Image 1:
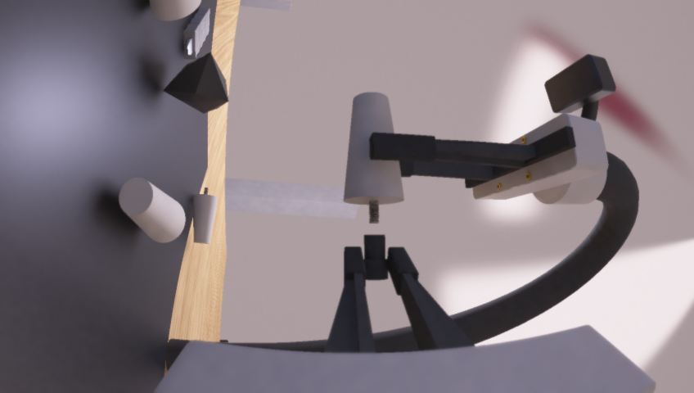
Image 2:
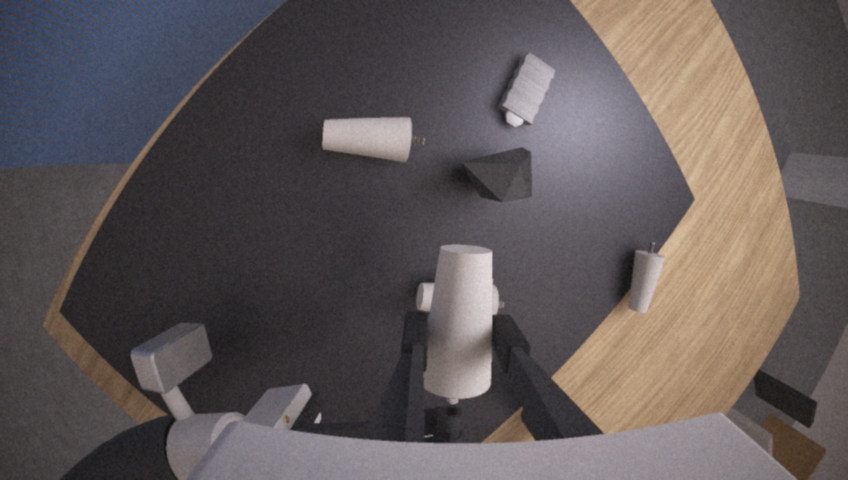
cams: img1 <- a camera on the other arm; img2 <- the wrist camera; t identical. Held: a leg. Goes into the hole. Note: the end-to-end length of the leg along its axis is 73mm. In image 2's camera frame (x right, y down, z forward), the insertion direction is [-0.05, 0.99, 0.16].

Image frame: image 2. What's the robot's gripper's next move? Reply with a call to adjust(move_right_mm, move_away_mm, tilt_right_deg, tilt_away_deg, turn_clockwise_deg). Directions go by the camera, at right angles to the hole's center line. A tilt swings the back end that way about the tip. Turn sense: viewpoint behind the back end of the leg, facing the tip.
adjust(-0.5, -0.1, 0, 0, 0)
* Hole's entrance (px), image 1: [374, 234]
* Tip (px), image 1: [374, 223]
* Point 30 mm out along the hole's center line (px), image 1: [373, 180]
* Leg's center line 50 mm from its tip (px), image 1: [372, 136]
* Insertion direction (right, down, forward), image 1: [0.00, 0.99, -0.14]
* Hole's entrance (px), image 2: [449, 411]
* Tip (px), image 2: [452, 400]
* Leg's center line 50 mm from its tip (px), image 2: [461, 302]
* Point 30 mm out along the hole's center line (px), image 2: [455, 357]
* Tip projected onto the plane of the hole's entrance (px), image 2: [450, 411]
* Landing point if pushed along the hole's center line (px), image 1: [374, 234]
